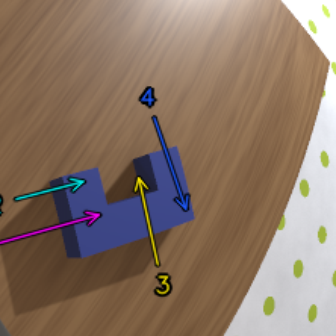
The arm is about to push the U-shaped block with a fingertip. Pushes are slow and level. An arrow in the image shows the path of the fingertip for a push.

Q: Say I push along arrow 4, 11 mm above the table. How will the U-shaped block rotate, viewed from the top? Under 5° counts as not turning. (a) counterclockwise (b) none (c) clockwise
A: c
